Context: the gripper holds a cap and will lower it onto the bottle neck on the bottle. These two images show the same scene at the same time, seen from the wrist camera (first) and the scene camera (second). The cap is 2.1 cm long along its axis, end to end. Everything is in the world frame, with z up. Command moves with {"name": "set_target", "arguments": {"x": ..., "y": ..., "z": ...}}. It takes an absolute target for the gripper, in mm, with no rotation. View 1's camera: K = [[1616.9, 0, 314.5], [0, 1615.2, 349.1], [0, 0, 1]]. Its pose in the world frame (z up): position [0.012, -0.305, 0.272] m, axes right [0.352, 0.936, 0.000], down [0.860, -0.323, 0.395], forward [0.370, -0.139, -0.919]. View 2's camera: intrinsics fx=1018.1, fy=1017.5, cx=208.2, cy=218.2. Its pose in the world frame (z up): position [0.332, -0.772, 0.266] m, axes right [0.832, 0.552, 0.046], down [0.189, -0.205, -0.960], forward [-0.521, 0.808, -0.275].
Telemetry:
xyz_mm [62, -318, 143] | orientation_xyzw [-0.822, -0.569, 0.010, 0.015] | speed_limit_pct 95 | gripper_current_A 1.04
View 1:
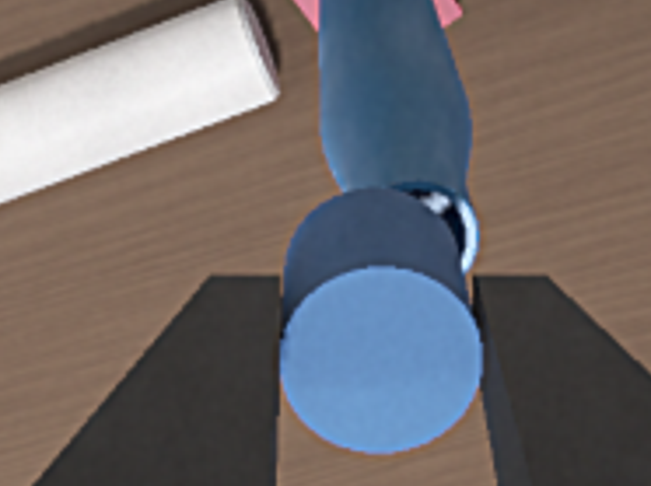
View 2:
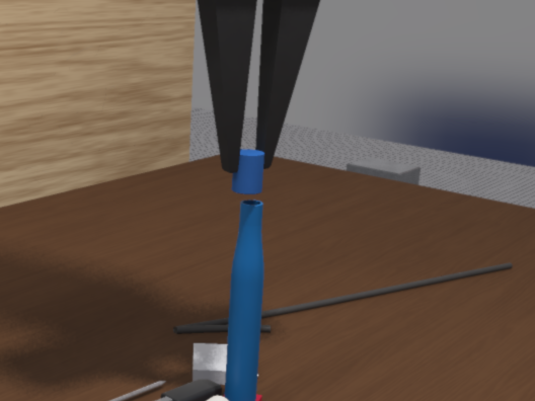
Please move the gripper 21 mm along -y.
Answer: {"name": "set_target", "arguments": {"x": 62, "y": -339, "z": 143}}
